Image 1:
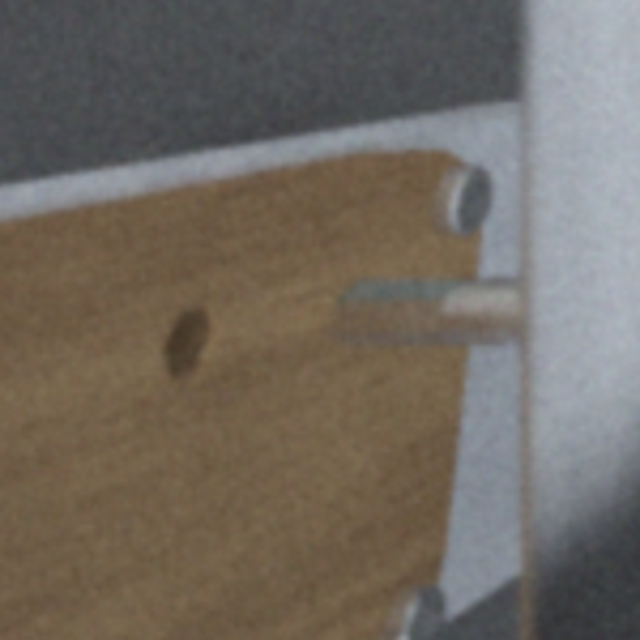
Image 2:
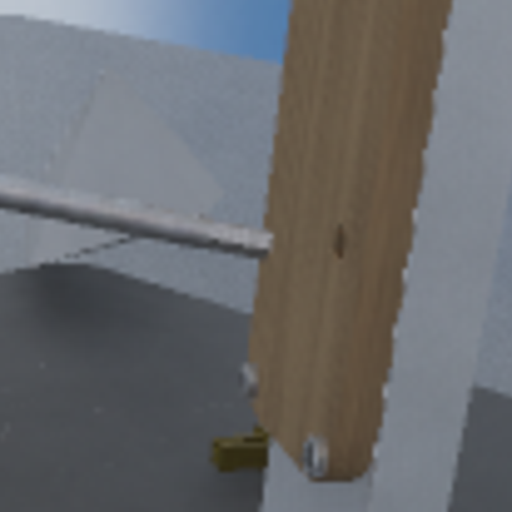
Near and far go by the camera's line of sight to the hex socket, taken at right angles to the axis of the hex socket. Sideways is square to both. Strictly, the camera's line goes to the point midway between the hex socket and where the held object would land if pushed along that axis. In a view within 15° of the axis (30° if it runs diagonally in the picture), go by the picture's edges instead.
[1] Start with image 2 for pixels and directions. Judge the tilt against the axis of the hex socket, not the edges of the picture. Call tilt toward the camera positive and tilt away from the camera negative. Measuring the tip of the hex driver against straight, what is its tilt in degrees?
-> -2°
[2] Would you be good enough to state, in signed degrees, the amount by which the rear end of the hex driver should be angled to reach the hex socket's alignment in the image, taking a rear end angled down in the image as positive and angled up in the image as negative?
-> +10°
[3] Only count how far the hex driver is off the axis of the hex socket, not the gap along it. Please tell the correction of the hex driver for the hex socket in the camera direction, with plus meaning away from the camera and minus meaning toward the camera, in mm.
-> +1.5 mm
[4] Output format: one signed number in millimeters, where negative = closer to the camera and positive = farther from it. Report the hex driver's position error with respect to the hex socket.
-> -1.5
